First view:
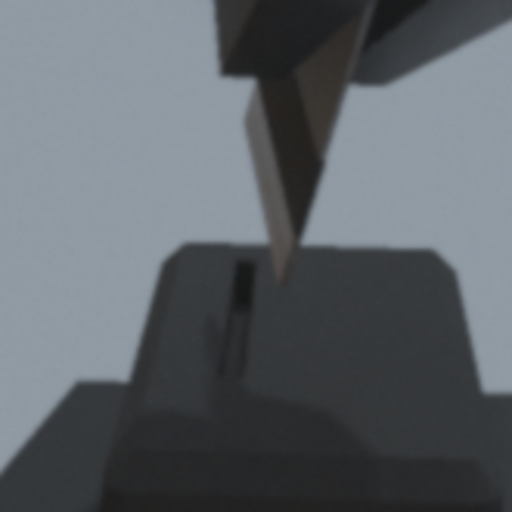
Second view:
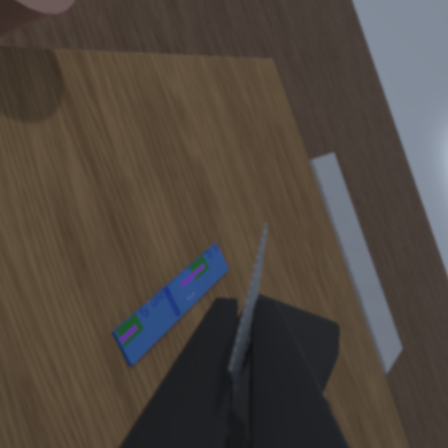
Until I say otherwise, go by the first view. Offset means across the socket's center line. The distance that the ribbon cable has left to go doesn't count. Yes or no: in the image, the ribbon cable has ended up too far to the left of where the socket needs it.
No

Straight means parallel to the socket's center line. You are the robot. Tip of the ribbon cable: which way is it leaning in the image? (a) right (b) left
b

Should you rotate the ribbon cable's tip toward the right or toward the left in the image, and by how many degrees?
Toward the right, 13°

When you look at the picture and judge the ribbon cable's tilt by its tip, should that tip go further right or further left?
The tip should go further right.

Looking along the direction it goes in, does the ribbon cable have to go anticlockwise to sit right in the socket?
No

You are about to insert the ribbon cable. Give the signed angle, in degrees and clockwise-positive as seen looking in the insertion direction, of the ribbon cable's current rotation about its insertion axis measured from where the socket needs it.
-11°

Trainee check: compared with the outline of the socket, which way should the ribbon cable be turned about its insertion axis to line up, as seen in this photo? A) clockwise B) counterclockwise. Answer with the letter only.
A

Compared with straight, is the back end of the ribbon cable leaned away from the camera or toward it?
Toward the camera

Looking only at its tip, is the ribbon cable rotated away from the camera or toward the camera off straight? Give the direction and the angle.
Away from the camera, 14°

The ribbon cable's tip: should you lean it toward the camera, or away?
toward

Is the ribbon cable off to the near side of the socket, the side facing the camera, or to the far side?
near

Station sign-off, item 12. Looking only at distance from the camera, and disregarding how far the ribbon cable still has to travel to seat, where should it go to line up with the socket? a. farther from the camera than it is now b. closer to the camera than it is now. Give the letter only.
a

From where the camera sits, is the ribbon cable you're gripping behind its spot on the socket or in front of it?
In front

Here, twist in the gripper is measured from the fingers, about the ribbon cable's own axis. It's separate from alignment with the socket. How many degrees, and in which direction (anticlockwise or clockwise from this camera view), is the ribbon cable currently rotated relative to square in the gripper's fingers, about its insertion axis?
11°, clockwise

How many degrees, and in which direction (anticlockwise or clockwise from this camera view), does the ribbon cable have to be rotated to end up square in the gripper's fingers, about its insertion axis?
11°, anticlockwise

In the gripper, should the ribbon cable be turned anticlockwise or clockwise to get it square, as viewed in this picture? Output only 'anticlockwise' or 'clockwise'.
anticlockwise
